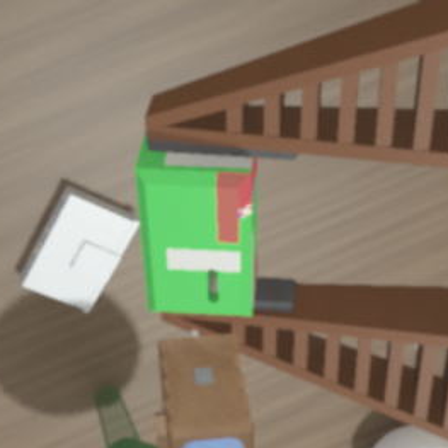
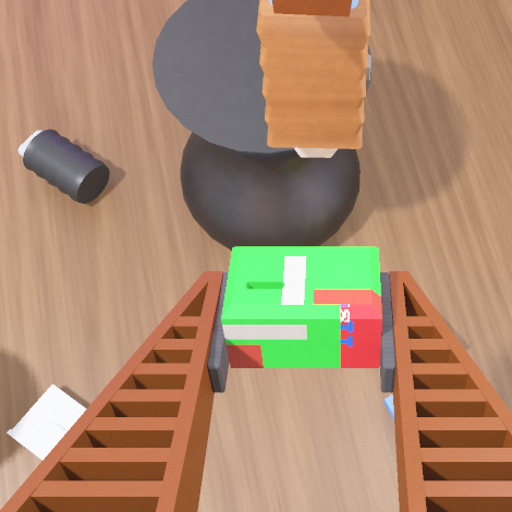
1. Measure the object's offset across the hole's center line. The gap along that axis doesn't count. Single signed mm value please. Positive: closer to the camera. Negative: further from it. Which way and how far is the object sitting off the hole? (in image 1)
10.0
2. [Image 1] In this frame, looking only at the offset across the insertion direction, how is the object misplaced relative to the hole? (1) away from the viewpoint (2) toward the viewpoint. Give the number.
2
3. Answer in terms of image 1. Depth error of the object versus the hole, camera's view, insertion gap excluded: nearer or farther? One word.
nearer
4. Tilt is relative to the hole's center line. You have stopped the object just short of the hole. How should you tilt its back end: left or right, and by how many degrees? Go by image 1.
Left, 11°
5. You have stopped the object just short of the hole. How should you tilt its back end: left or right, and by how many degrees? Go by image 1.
Left, 11°
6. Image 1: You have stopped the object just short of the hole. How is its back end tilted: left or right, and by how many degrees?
Right, 11°
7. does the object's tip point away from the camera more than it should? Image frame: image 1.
yes
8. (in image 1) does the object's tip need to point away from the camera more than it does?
no
